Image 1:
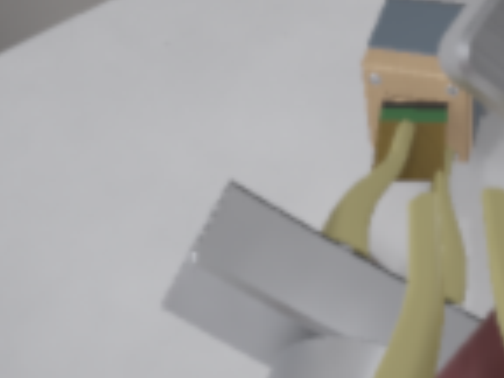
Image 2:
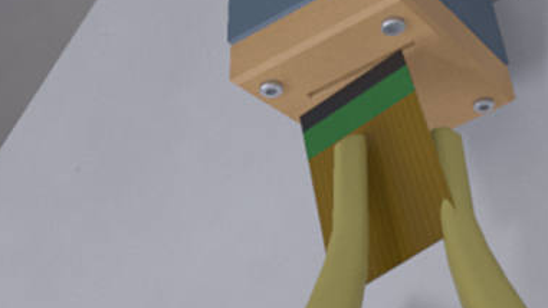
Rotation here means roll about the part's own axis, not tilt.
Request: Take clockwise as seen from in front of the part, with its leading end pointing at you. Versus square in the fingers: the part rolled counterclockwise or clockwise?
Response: clockwise
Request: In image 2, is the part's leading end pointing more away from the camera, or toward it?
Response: away
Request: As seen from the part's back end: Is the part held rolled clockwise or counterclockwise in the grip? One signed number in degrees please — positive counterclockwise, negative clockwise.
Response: 32
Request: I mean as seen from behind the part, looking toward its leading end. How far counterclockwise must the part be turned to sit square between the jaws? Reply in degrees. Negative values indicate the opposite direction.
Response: -32
